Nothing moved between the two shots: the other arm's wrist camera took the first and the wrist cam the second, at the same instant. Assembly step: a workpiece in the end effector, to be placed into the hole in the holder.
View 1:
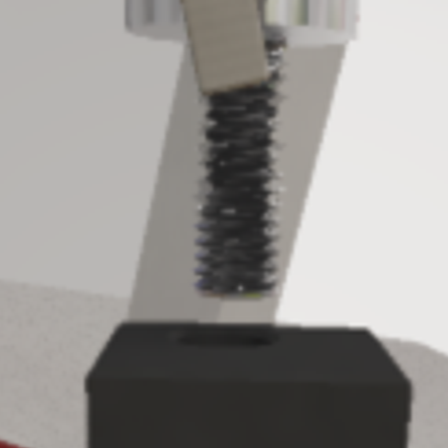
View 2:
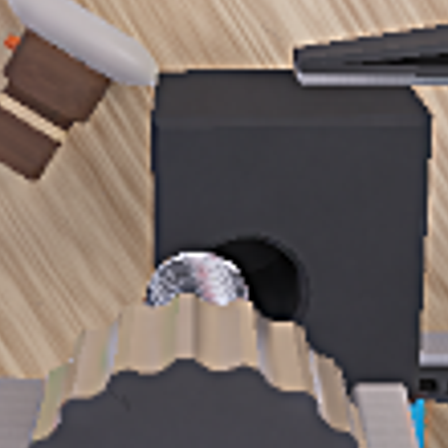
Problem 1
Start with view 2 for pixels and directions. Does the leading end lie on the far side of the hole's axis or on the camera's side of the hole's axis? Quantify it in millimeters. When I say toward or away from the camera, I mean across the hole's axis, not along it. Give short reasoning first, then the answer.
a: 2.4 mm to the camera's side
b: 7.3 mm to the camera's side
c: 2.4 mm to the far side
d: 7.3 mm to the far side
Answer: View 2: leading end at [196, 297], hole at [246, 293]
View 1: leading end at [236, 293], hole at [223, 336]
Let g be the gap along the axis, d the offset away from view 2's camera, and s the offset to the right in view 2
s ≈ -7.7 mm
In view 2 it looks 0.0 mm out along the axis: 0.4 g + 0.91 d + 0.05 s = 0.0
In view 1 it looks 7.7 mm out along the axis: 0.98 g - 0.01 d - 0.19 s = 7.7
Solving: g = 6.3 mm, d = -2.4 mm
So: a
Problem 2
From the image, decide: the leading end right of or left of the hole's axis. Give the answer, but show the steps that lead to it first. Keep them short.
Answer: Leading end at [196, 297], hole at [246, 293]
Gap along the axis ≈ 6.4 mm
Pushed straight in, it lands at [196, 281]
Its miss has a component of 49.0 px left
Scale that way ≈ 6.35 px/mm
Offset = 49.0 / 6.35 = 7.7 mm
So: left
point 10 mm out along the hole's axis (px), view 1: [224, 278]
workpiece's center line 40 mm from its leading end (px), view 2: [195, 434]
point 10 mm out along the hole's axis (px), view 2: [249, 320]
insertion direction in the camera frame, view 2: [0.07, -0.29, 0.95]
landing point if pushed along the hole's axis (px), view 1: [235, 328]
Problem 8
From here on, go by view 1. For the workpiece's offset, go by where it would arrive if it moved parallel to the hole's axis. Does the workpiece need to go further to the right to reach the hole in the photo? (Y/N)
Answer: N
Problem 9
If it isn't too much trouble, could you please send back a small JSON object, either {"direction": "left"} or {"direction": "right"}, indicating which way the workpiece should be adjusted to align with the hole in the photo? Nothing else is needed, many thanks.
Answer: {"direction": "left"}
